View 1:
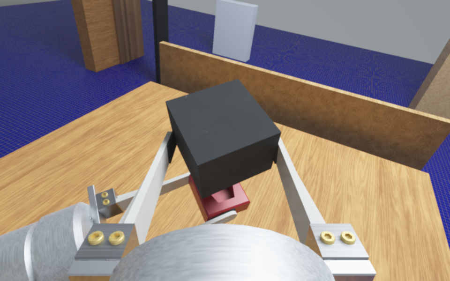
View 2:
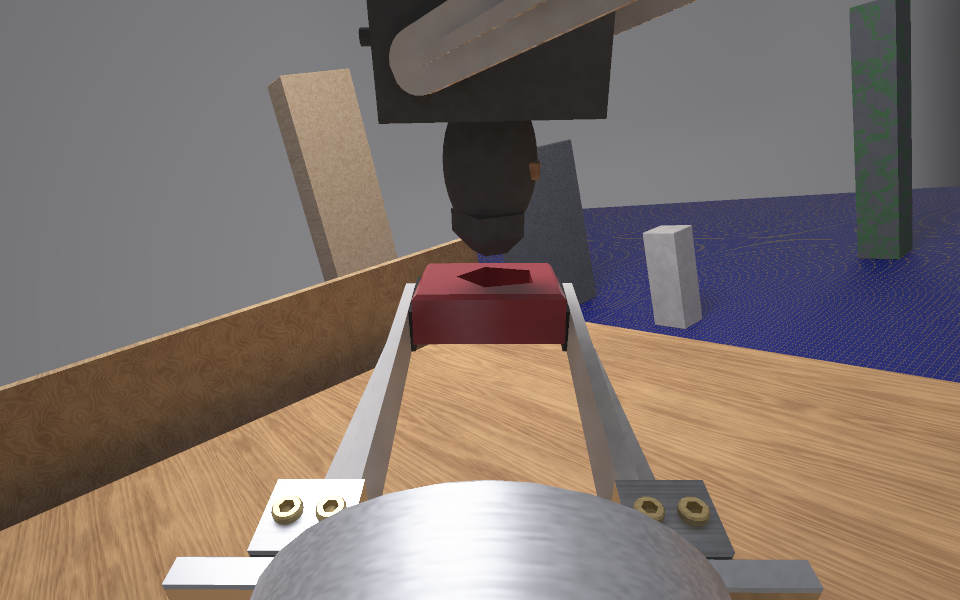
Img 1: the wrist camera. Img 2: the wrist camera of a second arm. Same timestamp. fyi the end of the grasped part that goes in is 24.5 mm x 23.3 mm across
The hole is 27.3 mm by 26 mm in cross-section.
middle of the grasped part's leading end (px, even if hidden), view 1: (221, 182)
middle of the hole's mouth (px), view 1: (221, 189)
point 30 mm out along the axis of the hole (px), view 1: (227, 171)
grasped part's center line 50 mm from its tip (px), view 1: (220, 150)
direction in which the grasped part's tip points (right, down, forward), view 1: [-0.01, 0.62, 0.79]
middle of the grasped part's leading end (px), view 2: (490, 249)
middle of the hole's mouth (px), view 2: (497, 276)
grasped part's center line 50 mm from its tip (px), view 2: (489, 92)
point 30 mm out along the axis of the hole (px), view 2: (497, 188)
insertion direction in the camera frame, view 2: [0.01, 0.95, 0.30]
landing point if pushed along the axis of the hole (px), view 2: (491, 277)
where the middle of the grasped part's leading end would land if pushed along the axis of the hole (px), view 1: (219, 188)
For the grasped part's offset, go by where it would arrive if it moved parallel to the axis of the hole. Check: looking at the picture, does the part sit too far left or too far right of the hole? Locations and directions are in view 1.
Too far left
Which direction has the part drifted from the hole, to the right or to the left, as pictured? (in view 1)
It has drifted to the left.
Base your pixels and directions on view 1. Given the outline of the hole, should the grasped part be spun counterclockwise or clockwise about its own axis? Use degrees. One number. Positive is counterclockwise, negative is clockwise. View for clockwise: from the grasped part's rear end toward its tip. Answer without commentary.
-1.5
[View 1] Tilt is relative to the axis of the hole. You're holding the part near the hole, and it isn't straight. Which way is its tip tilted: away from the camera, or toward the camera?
away
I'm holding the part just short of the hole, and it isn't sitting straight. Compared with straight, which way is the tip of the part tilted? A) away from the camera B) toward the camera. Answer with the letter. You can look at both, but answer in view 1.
A
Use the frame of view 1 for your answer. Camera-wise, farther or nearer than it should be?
Farther
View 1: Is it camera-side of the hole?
No.
